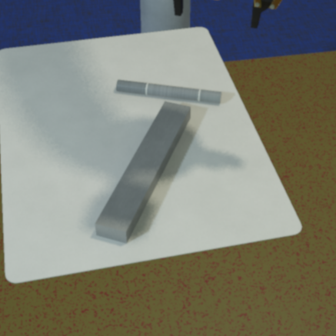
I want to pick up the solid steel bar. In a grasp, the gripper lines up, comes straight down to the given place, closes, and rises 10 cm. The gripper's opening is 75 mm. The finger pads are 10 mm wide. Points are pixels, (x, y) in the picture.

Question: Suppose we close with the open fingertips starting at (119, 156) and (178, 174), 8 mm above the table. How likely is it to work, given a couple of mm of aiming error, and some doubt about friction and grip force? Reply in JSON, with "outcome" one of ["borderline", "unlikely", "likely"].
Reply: {"outcome": "likely"}
